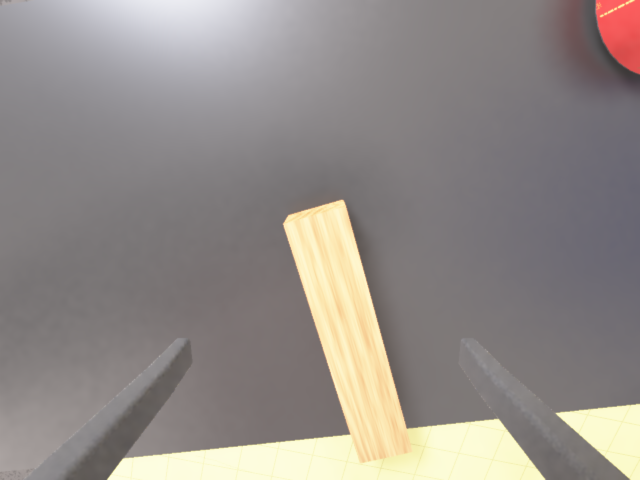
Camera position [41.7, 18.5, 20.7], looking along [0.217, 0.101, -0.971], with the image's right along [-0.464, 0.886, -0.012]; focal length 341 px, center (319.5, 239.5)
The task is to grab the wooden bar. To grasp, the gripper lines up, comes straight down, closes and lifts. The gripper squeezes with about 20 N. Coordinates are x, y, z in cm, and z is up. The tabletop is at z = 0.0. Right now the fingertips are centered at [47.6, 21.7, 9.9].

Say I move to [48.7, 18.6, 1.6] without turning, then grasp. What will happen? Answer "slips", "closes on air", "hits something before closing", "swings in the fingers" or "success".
hits something before closing

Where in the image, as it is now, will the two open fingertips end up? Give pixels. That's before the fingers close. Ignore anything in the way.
[191, 265] and [352, 264]

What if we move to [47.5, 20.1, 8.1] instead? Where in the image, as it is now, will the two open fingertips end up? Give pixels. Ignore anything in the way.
[173, 309] and [411, 308]
